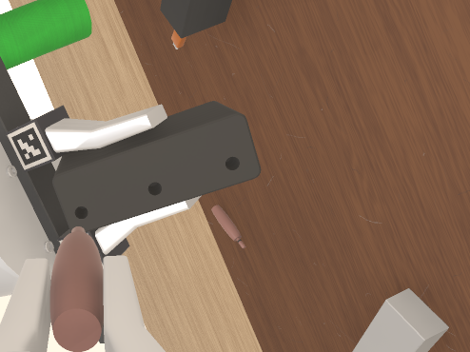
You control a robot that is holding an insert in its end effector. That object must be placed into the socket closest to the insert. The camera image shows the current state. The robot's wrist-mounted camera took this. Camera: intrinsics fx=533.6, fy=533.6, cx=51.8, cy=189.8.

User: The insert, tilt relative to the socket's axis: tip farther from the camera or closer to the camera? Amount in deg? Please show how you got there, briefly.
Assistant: If it were straight, the insert would be seen about 20° from end-on
It's seen about 19° from end-on
Its rear end leans 20 - 19 = 1° closer to the camera, so its tip points farther from the camera
So: farther, 1°
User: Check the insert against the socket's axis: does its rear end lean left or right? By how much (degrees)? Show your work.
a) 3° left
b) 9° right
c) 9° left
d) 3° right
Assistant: Tip at (78, 232)
50 mm back along its center line: (77, 318)
If it were straight, that would be at (65, 318)
The difference has a component of 11.5 px right
At about 5.15 px/mm, that's 11.5 / 5.15 = 2.2 mm
Its rear end leans asin(2.2 / 50) = 3° that way, so its tip points left
So: d
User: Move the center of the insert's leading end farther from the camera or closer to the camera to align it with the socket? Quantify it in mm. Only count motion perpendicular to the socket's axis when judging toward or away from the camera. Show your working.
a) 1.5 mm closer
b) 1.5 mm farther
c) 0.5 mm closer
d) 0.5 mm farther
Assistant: Tip at (78, 232), socket at (81, 212)
Gap along the axis ≈ 24.2 mm
Pushed straight in, it lands at (81, 208)
Its miss has a component of 4.4 px closer to the camera
Scale that way ≈ 2.9 px/mm
Offset = 4.4 / 2.9 = 1.5 mm
So: b
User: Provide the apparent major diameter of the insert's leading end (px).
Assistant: 14 px
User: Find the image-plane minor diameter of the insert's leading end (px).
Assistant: 13 px
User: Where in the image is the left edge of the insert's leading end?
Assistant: (71, 231)
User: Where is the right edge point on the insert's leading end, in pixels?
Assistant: (85, 233)
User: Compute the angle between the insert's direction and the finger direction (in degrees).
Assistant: 10°
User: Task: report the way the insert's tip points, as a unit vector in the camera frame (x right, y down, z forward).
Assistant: [0.05, -0.26, 0.97]
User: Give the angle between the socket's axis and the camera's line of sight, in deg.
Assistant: 18°
